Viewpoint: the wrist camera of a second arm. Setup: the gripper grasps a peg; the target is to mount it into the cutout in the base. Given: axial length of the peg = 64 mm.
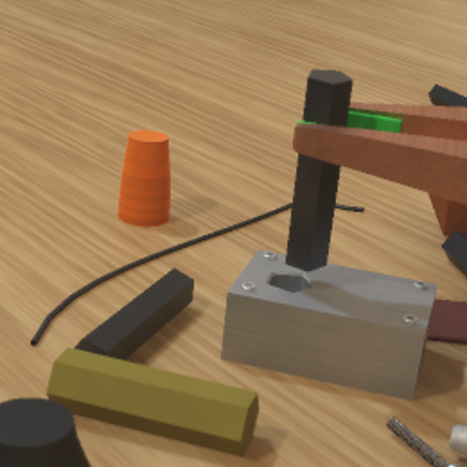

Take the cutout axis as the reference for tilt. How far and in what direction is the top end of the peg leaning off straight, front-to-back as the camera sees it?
4.8° toward the camera

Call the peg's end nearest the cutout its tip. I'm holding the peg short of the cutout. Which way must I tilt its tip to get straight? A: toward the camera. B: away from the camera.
A

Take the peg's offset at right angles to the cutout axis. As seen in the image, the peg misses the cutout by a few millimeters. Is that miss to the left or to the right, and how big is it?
To the right, 4.0 mm

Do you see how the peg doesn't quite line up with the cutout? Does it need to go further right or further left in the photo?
It needs to go further left.
